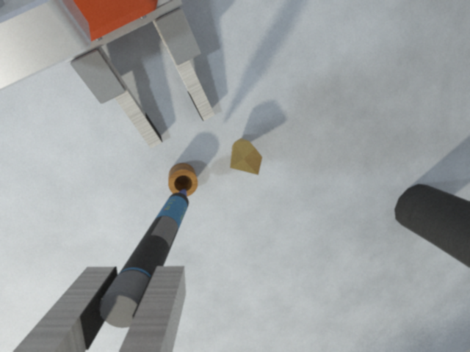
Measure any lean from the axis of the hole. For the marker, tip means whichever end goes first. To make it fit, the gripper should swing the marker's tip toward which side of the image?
Left
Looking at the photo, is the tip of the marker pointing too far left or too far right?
It's pointing too far right.
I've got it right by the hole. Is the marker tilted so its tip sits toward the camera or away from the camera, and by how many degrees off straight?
Tip away from the camera, 4°
